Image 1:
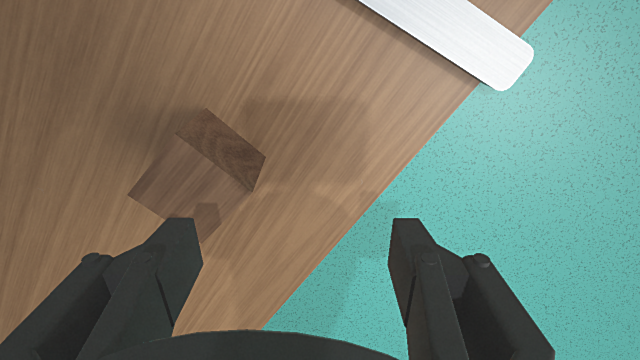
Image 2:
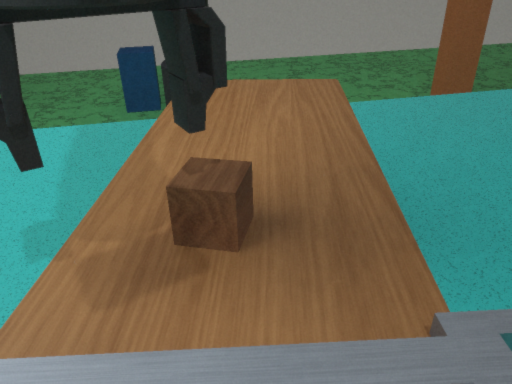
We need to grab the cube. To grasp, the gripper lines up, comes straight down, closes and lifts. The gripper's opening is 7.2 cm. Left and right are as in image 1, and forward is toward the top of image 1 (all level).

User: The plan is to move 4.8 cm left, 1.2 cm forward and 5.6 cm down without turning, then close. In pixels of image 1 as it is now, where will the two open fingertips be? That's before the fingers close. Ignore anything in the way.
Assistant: [137, 155] and [277, 155]

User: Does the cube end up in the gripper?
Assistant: Yes

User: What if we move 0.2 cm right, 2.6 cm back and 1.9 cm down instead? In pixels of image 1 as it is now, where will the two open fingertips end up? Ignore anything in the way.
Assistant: [226, 261] and [380, 262]

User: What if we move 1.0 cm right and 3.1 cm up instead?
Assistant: [197, 309] and [443, 310]

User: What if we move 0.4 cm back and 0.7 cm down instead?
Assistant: [206, 239] and [385, 240]

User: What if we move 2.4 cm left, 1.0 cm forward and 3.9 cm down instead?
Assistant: [172, 173] and [324, 173]
